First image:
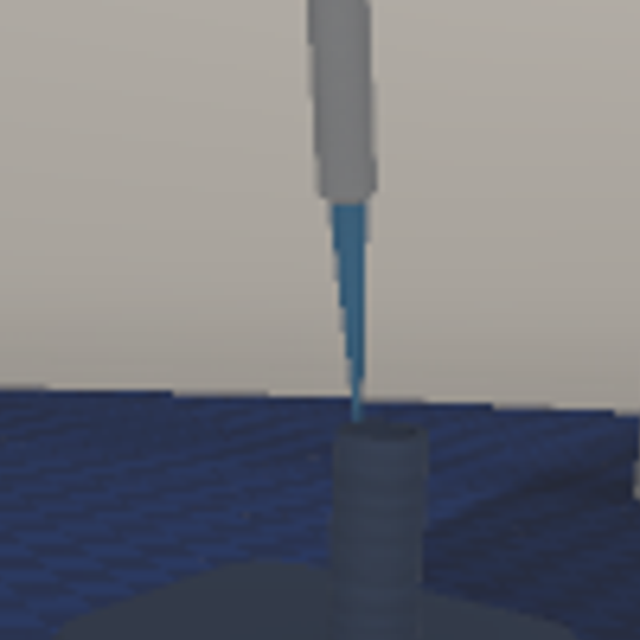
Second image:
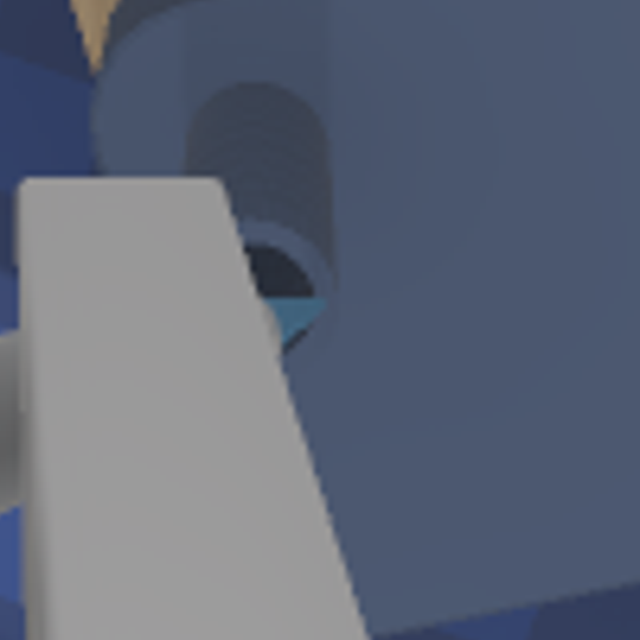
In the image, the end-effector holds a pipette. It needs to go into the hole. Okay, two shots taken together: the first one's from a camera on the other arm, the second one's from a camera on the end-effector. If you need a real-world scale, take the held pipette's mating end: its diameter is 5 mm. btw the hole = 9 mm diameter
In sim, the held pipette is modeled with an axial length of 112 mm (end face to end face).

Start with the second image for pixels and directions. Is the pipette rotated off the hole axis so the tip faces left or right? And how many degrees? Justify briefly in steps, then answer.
Tip at (319, 304)
50 mm back along its center line: (166, 360)
If it were straight, that would be at (333, 624)
The difference has a component of 164.3 px left
At about 17.42 px/mm, that's 164.3 / 17.42 = 9.4 mm
Its tail end leans asin(9.4 / 50) = 11° that way, so its tip points right
Answer: Right, 11°
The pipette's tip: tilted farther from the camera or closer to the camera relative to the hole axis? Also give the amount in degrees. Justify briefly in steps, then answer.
Tip at (319, 304)
50 mm back along its center line: (166, 360)
If it were straight, that would be at (333, 624)
The difference has a component of 232.4 px closer to the camera
At about 16.72 px/mm, that's 232.4 / 16.72 = 13.9 mm
Its tail end leans asin(13.9 / 50) = 16° that way, so its tip points farther from the camera
Answer: Farther, 16°
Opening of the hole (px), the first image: (382, 430)
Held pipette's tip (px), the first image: (358, 421)
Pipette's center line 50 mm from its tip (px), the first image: (341, 75)
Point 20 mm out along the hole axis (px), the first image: (390, 281)
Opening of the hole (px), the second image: (254, 301)
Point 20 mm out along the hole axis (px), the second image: (253, 408)
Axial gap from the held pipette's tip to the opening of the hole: 0.3 mm
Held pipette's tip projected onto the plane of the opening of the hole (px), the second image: (319, 302)
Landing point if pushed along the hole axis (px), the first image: (358, 423)
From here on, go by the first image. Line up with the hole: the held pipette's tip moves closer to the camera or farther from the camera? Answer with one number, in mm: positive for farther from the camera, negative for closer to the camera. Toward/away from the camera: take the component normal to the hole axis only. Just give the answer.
-3.5
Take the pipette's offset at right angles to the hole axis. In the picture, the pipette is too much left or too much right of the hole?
Too much left
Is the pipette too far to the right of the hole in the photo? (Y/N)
N
